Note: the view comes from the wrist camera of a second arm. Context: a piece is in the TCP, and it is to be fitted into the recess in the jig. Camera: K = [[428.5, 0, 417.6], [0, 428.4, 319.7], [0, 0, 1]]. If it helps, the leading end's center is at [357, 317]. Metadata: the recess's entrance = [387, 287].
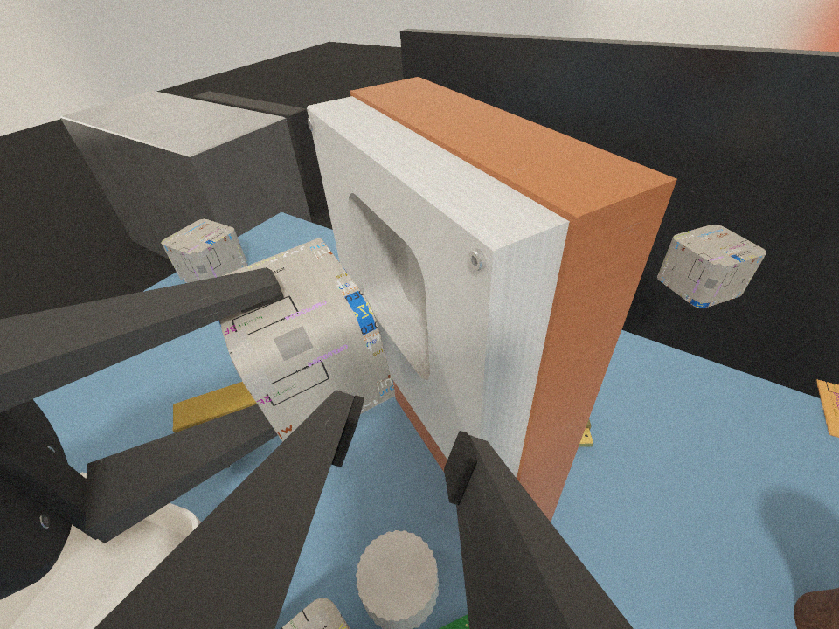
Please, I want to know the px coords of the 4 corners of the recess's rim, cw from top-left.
[344, 184], [423, 259], [430, 391], [366, 304]
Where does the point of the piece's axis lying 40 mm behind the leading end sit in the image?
[262, 361]
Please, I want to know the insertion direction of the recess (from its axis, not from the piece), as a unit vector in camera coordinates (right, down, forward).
[0.87, -0.37, 0.33]
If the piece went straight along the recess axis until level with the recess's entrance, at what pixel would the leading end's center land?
[386, 305]
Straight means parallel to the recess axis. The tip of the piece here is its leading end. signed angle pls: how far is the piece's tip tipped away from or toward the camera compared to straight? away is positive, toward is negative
-3°
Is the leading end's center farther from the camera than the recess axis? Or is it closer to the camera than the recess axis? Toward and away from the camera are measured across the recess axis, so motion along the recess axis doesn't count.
Farther
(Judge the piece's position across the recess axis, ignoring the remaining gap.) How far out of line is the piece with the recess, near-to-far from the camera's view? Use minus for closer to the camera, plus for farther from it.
+10.7 mm
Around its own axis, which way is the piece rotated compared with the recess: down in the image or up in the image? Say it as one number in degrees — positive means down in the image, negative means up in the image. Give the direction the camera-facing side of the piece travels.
+1
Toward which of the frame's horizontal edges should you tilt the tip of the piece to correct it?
Toward the bottom edge
